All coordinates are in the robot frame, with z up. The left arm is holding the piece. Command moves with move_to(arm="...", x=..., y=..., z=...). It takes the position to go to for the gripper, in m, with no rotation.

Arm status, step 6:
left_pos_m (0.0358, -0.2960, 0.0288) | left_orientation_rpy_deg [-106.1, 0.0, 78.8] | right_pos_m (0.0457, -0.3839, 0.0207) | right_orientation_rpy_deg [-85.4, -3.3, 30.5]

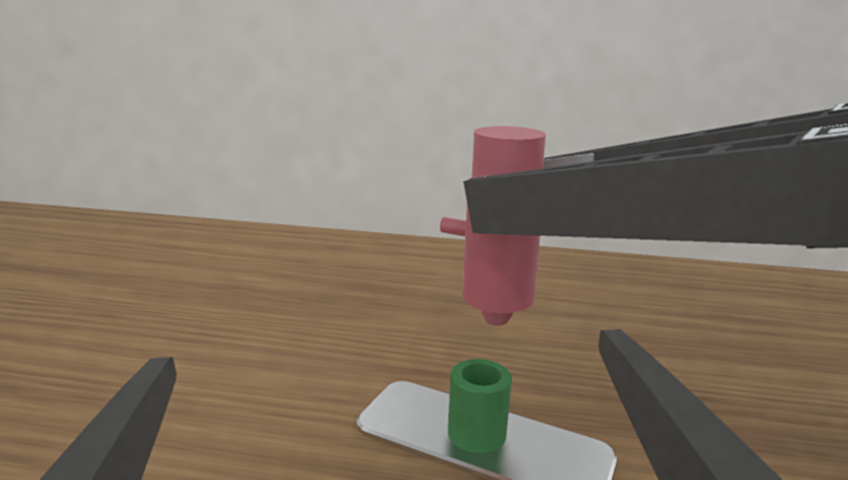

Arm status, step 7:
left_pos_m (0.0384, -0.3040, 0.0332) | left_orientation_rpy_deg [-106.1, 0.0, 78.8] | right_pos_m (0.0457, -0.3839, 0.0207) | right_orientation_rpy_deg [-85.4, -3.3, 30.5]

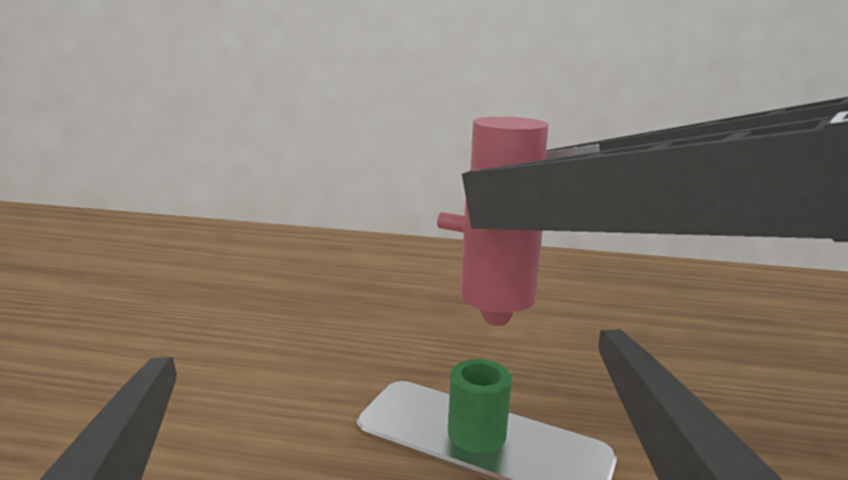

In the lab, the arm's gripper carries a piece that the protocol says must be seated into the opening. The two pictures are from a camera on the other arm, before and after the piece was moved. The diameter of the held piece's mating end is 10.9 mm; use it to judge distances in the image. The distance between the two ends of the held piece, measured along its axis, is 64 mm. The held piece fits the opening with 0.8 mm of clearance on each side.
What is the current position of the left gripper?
(0.0384, -0.3040, 0.0332)
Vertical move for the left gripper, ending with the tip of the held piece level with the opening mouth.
move_to(arm="left", x=0.0384, y=-0.3040, z=0.0219)
